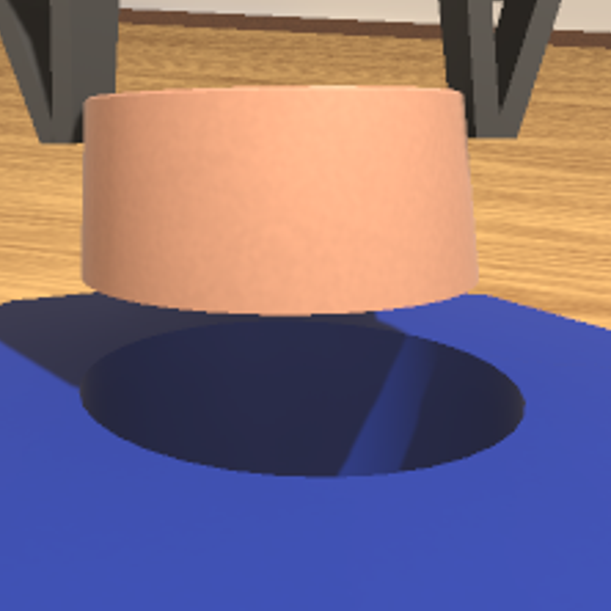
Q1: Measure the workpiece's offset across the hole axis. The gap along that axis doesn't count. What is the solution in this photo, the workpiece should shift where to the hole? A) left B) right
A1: B
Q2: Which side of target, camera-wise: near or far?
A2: Far.
